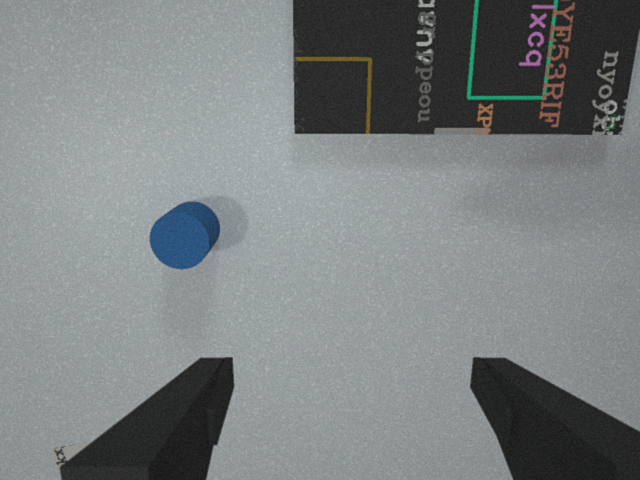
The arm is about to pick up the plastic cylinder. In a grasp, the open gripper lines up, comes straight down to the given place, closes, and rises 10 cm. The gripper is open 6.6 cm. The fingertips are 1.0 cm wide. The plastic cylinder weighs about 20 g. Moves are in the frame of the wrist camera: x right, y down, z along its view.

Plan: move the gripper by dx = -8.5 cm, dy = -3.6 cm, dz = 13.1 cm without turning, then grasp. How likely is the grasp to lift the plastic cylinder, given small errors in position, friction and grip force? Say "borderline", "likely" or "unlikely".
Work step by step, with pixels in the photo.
Open fingertips: (123, 240) and (242, 240)
Their height above the table: 1.5 cm
Way in: clear.
The fingers overlap it by 1.4 cm from their tips.
Width at the pads: 3.0 cm
Once gripped, the pads press on it head-on.
Weight: about 20 g
Center of mass: (186, 234), 0.4 cm horizontally from the middle of where it's gripped
The pads can hold that.
Answer: likely

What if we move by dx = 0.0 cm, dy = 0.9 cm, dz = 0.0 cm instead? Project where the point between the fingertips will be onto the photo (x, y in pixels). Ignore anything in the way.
(352, 405)

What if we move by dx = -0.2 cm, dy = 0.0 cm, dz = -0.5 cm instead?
(344, 378)

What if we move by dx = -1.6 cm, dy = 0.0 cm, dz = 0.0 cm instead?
(294, 371)

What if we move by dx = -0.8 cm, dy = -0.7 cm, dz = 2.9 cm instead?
(322, 325)
